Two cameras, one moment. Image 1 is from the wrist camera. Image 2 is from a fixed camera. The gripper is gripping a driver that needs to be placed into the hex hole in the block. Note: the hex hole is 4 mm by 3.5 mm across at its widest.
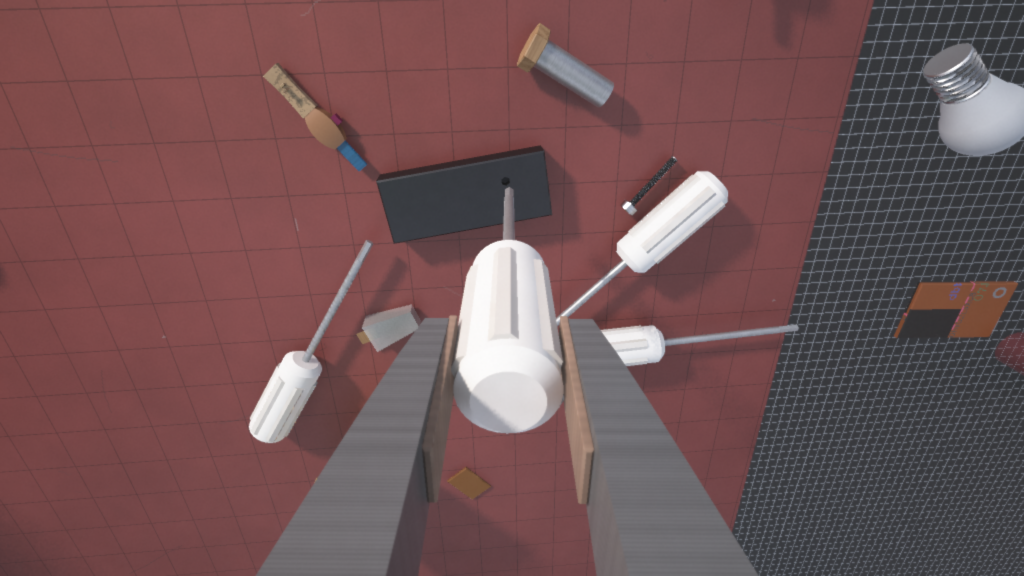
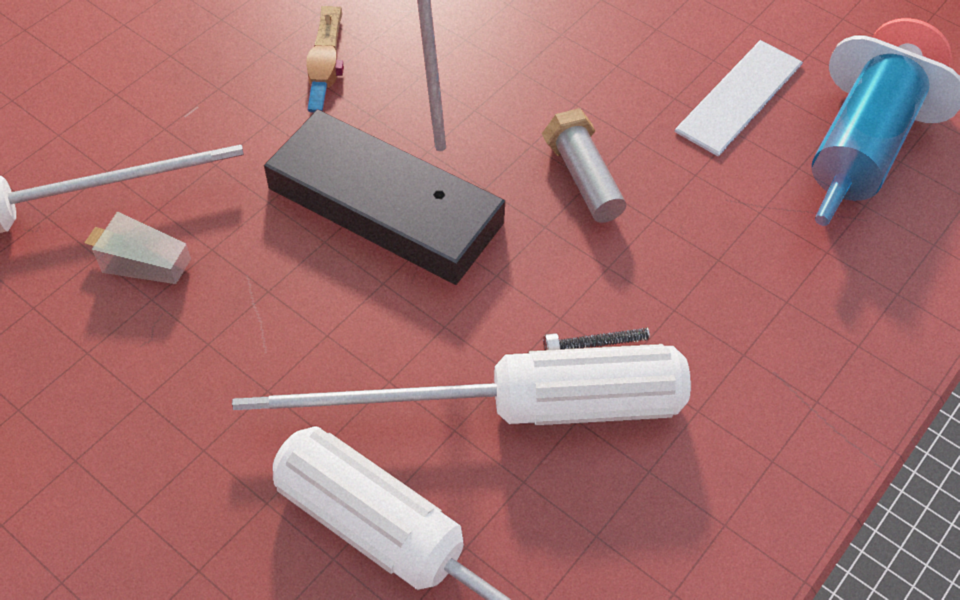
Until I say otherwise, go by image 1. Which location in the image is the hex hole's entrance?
(505, 181)

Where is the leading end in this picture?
(509, 191)

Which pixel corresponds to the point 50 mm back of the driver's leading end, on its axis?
(509, 238)

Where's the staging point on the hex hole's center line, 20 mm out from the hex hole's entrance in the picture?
(509, 194)

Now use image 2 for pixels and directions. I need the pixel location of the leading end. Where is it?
(440, 148)

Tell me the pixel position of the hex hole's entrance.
(439, 194)

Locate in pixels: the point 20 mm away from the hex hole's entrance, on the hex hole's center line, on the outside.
(438, 151)

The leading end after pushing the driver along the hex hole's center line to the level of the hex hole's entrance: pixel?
(441, 192)

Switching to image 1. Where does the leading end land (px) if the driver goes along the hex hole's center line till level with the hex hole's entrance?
(505, 178)

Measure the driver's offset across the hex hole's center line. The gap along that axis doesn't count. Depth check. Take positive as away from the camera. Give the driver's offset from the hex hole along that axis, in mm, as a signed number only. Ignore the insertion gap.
-1.3

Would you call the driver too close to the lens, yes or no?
Yes

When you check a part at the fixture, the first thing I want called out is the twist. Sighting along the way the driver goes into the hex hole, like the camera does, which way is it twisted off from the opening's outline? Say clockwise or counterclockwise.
clockwise

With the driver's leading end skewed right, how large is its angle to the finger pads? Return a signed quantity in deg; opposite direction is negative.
0

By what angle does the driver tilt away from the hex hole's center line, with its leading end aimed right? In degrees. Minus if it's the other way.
5

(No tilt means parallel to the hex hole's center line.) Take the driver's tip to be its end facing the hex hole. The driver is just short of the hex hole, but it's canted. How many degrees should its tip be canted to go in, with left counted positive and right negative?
+5°

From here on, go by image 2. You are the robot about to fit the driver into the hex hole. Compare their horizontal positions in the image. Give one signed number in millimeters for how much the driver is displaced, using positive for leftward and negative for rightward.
-0.7 mm

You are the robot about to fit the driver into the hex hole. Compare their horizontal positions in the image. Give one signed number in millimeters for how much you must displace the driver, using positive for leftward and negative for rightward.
+0.7 mm
